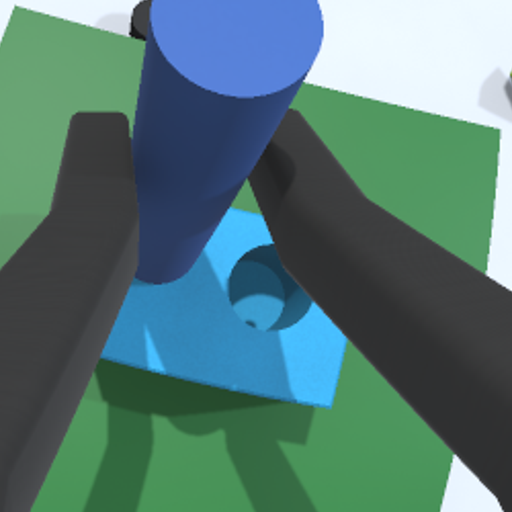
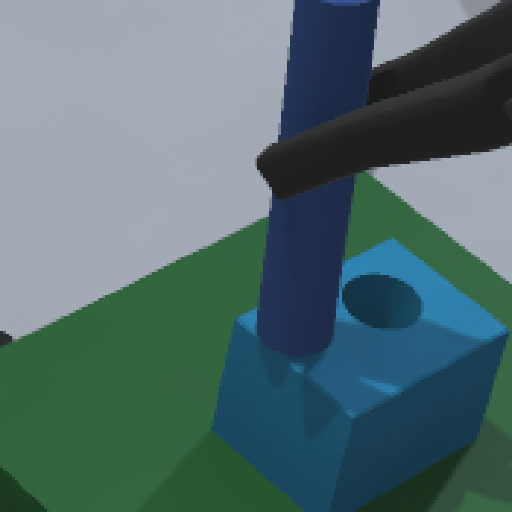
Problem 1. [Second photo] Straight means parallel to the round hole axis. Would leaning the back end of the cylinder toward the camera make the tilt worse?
No
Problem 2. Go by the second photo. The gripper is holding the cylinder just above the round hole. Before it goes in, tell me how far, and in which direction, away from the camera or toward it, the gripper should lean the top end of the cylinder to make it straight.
2 degrees, toward the camera
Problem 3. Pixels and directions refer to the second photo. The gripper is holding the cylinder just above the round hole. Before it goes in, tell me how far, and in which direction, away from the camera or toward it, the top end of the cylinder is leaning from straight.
2 degrees, away from the camera
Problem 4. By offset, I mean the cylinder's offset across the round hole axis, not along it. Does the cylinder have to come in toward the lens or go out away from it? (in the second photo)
out
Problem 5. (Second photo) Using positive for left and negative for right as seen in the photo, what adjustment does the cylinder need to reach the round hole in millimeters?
-19.4 mm
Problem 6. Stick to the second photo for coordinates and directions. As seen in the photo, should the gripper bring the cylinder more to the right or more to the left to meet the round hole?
It should bring it more to the right.
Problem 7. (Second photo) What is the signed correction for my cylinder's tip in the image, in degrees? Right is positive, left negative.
-5°
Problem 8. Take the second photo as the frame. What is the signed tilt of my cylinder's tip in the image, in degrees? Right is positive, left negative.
5°
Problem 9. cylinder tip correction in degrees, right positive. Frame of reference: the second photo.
-5
